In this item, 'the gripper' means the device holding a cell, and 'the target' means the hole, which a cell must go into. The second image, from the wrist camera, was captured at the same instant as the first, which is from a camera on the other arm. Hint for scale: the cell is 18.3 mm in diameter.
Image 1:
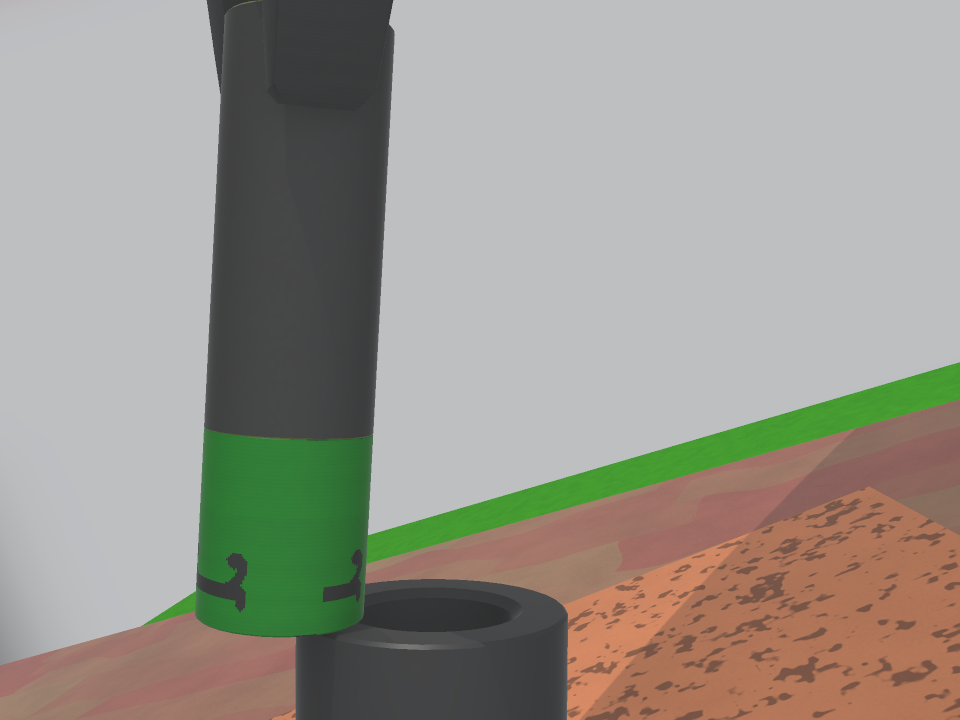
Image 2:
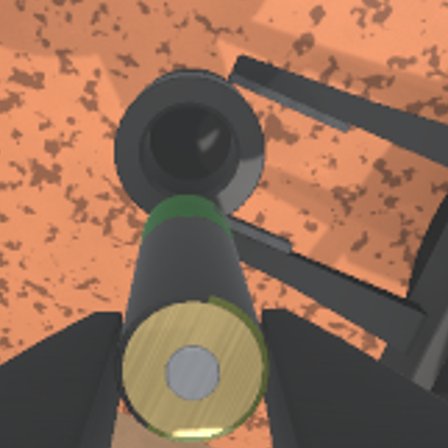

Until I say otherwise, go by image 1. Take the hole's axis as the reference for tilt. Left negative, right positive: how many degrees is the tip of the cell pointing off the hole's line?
-3°
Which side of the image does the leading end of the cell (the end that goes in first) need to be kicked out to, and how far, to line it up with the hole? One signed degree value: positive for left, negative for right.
-3°
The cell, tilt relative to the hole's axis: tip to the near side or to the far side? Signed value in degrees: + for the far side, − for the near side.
+1
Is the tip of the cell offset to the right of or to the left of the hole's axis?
Left
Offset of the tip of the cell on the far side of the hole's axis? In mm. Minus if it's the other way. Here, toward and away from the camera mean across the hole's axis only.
-4.4
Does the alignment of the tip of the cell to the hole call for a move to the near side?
No
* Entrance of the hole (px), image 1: (432, 607)
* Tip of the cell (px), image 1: (280, 615)
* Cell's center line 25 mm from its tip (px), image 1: (291, 389)
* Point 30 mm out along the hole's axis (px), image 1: (434, 349)
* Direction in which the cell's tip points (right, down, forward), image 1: [-0.06, 1.00, 0.02]
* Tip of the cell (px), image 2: (186, 237)
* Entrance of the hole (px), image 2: (189, 152)
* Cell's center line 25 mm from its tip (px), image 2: (188, 272)
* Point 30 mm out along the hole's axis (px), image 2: (187, 182)
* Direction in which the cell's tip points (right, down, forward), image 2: [-0.03, -0.10, 0.99]
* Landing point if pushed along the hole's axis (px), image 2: (186, 236)
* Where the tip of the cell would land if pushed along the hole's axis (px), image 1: (280, 620)
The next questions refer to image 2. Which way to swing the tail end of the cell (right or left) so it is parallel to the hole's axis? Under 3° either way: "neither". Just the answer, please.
neither
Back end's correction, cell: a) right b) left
b
